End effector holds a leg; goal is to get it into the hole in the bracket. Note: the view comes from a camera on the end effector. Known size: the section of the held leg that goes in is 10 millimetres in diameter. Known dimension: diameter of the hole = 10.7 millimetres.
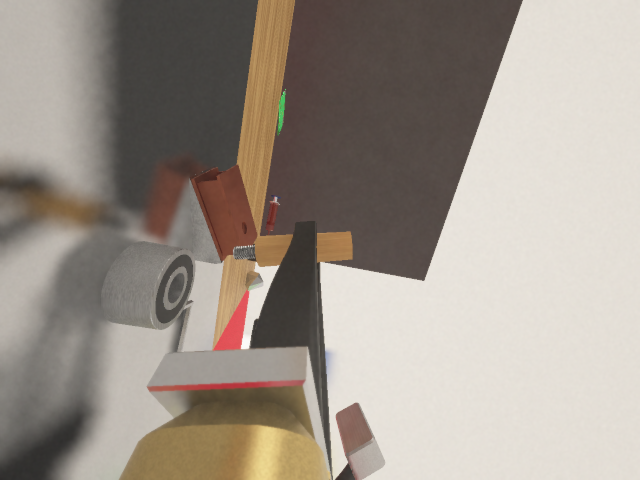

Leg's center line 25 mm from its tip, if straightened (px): [269, 249]
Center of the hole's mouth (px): [244, 227]
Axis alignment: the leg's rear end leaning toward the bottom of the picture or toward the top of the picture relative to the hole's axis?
Down
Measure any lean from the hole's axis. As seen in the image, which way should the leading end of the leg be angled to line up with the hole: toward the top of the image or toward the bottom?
bottom
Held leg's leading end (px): [235, 253]
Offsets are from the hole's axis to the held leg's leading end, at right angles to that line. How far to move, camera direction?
27.1 mm away from the camera.
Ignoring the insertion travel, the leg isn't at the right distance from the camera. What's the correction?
Move it farther from the camera.
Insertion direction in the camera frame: [-0.99, 0.10, 0.06]
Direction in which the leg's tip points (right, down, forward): [-1.00, 0.07, 0.04]
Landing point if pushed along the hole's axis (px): [233, 253]
